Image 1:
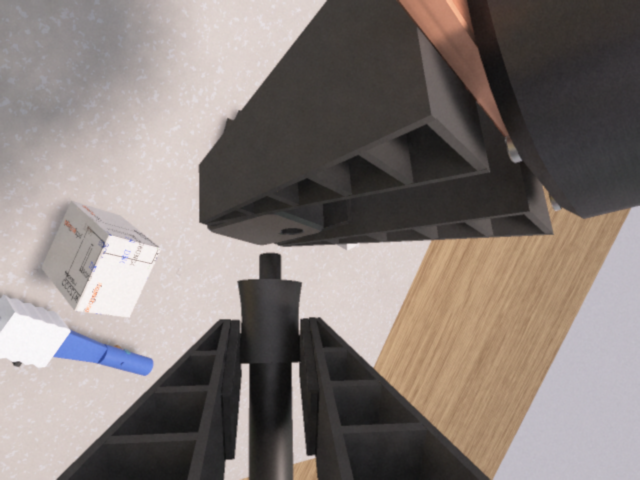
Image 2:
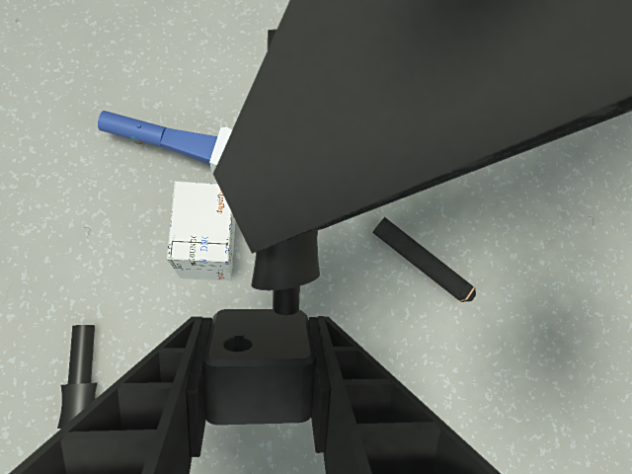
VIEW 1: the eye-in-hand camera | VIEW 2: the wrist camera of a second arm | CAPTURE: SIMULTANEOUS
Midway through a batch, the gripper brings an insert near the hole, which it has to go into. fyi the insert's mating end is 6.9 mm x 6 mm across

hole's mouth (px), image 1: [292, 231]
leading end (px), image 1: [270, 255]
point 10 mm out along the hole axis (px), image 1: [292, 265]
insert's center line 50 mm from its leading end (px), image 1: [271, 458]
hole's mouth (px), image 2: [238, 343]
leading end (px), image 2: [285, 309]
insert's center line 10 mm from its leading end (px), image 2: [287, 267]
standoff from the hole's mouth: 9.0 mm
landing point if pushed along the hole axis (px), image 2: [284, 345]
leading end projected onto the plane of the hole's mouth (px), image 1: [270, 222]

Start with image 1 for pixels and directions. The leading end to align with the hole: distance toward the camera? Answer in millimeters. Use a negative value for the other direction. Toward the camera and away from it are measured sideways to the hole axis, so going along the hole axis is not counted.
-8.6

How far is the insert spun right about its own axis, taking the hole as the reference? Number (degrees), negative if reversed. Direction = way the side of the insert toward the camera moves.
-34
